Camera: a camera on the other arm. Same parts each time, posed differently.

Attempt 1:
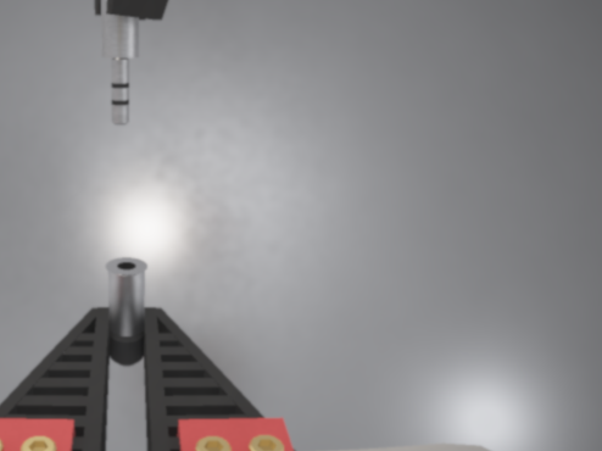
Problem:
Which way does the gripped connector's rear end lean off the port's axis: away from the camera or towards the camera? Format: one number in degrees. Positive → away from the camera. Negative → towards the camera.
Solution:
0
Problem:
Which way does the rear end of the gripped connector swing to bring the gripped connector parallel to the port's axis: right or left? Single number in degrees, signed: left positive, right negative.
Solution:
0
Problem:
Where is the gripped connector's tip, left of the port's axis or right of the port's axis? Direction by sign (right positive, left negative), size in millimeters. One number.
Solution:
-1.2
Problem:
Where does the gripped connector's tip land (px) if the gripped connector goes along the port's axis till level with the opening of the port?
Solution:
(121, 250)

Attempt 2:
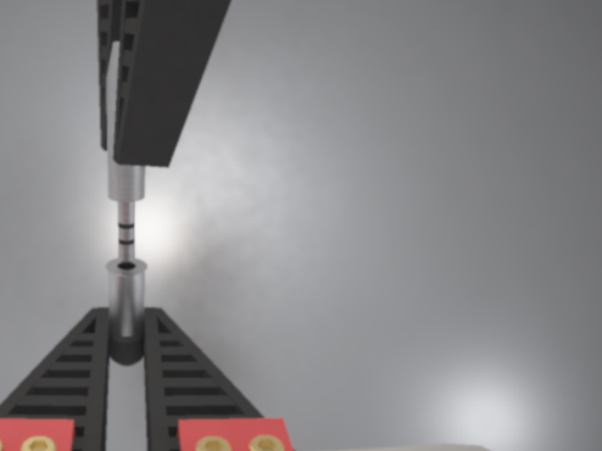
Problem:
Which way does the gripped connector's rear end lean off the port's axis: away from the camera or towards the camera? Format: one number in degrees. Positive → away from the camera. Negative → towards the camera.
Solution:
0
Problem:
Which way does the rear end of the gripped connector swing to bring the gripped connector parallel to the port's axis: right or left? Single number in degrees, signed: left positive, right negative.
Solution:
0
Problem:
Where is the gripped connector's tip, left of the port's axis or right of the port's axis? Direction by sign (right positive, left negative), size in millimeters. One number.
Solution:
0.0
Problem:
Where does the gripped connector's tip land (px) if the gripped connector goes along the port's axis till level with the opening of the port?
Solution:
(126, 266)

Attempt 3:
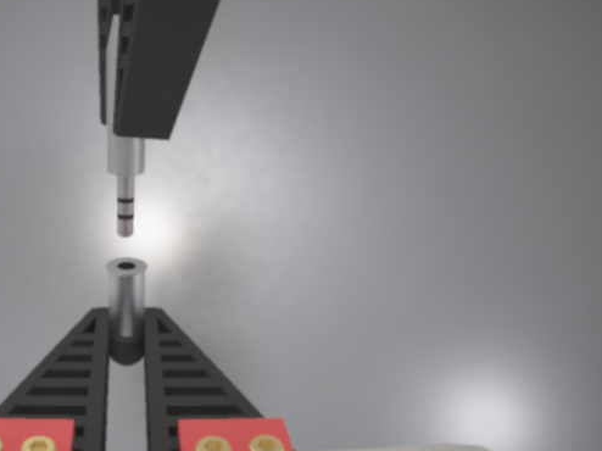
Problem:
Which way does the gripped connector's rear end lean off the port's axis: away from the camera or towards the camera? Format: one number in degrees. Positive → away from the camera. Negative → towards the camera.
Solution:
-1
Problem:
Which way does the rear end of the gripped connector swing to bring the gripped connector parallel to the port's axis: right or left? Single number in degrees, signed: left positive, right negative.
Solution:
0
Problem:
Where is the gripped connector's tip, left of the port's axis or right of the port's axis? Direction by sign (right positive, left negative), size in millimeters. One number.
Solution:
-0.2
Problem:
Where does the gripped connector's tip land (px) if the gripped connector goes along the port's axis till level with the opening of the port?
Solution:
(125, 263)

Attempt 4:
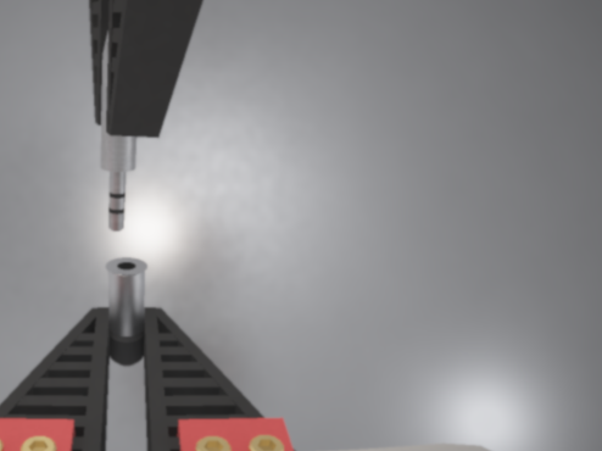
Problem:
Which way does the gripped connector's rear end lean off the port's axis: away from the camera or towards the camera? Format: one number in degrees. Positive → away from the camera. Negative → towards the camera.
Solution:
1
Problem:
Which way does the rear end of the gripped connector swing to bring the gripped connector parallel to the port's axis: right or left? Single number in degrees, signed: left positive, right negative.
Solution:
2
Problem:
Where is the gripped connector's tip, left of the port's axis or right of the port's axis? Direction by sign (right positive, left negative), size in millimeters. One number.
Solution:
-2.2
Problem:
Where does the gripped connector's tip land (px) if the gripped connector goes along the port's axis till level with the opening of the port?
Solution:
(116, 251)

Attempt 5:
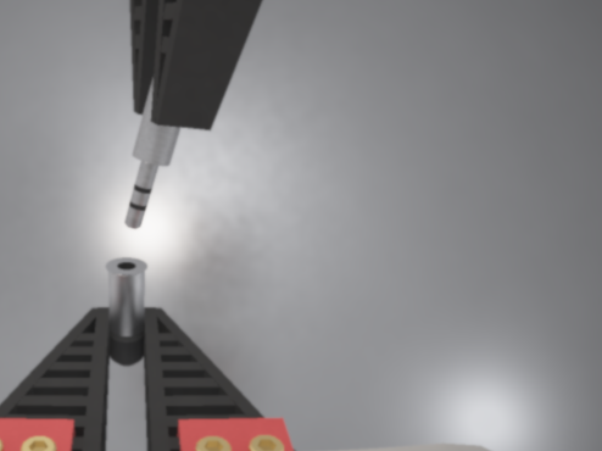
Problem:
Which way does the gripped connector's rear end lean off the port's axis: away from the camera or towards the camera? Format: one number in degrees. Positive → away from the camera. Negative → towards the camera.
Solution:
0
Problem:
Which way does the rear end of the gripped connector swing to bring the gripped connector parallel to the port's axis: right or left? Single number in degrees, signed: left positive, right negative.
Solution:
14
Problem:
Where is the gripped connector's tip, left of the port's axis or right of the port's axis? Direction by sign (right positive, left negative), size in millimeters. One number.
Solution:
1.1
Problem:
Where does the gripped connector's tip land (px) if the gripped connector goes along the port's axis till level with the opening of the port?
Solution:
(131, 274)
